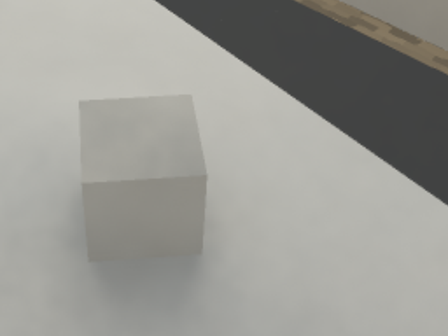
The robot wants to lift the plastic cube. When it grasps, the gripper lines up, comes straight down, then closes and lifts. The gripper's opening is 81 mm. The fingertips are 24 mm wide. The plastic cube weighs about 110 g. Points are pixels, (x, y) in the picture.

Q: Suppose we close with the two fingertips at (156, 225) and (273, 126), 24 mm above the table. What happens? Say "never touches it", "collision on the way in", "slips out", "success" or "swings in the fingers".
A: collision on the way in
